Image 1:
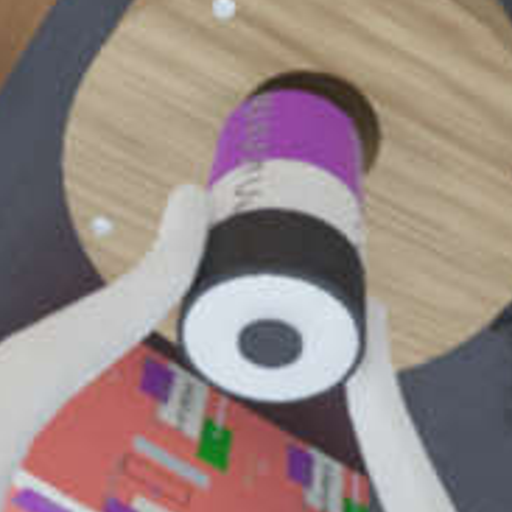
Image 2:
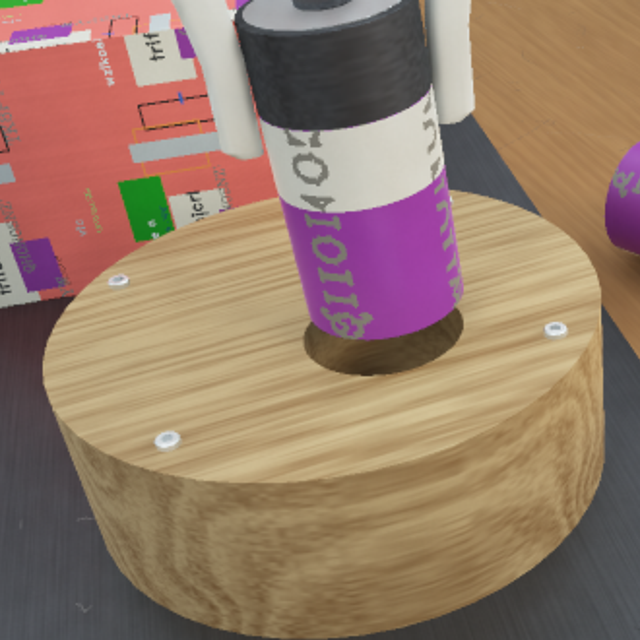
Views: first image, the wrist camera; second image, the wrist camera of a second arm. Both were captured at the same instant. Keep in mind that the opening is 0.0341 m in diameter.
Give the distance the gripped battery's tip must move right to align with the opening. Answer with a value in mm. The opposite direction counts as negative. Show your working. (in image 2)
Tip at (386, 298), opening at (383, 330)
Gap along the axis ≈ 5.3 mm
Pushed straight in, it lands at (389, 320)
Its miss has a component of 7.9 px right
Scale that way ≈ 4.72 px/mm
Offset = 7.9 / 4.72 = 1.7 mm
=> -1.7
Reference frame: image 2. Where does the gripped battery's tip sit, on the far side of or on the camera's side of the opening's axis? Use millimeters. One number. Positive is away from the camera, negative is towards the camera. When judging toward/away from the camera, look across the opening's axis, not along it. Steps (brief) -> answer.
Image 2: tip at (386, 298), opening at (383, 330)
Image 1: tip at (289, 154), opening at (307, 137)
Let g be the gap along the axis, d the offset away from image 2's camera, and s the offset to the right in image 2
s ≈ 1.7 mm
In image 2 it looks 6.4 mm out along the axis: 0.86 g + 0.52 d = 6.4
In image 1 it looks -3.5 mm across the axis (right is positive): -0.59 d - 0.81 s = -3.5
Solving: g = 5.3 mm, d = 3.6 mm
=> 3.6
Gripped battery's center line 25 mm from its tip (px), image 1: (282, 219)
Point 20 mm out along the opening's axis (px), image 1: (301, 183)
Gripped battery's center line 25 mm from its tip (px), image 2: (363, 188)
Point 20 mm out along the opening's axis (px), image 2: (369, 244)
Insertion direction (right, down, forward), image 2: [0.07, 0.77, 0.64]
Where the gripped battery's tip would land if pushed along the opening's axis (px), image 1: (291, 142)
